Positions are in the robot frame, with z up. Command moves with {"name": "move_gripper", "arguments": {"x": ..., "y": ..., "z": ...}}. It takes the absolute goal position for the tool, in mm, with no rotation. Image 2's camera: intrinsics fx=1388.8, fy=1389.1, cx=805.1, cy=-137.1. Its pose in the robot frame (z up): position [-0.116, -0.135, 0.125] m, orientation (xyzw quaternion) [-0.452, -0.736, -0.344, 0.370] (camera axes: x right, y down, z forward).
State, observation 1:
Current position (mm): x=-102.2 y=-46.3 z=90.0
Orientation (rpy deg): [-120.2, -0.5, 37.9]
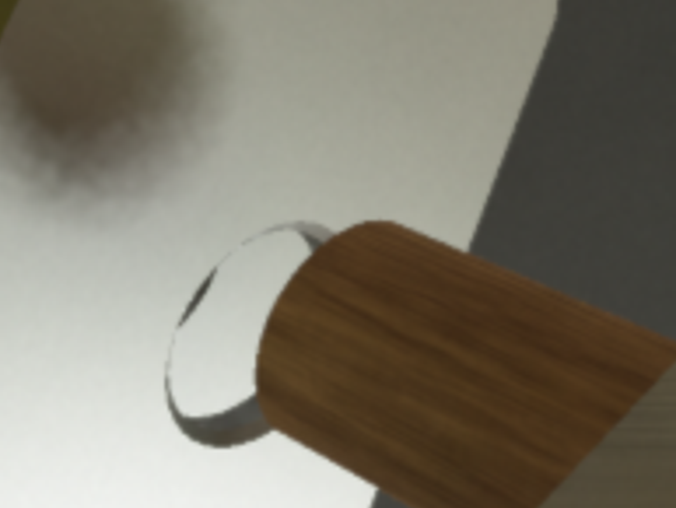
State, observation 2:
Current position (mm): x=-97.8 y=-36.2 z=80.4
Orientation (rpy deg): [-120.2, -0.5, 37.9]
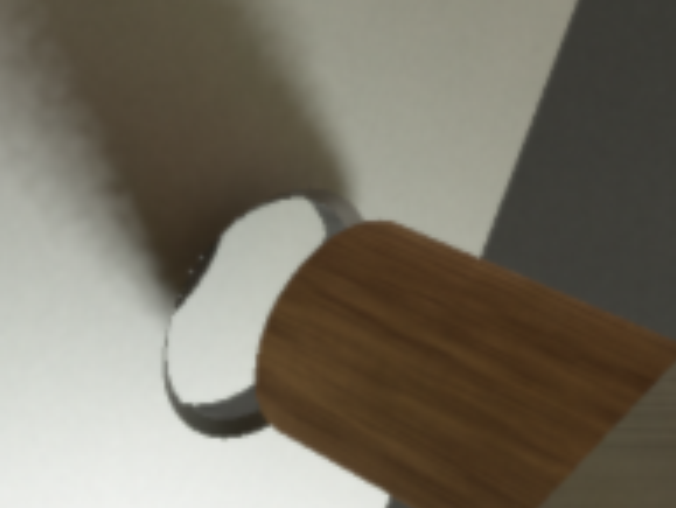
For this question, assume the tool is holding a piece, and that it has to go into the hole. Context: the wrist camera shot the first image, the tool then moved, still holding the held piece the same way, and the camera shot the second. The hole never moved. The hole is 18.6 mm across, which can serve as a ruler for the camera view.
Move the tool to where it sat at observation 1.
{"name": "move_gripper", "arguments": {"x": -102.2, "y": -46.3, "z": 90.0}}
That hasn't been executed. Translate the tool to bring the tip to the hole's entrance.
{"name": "move_gripper", "arguments": {"x": -97.1, "y": -39.0, "z": 74.8}}
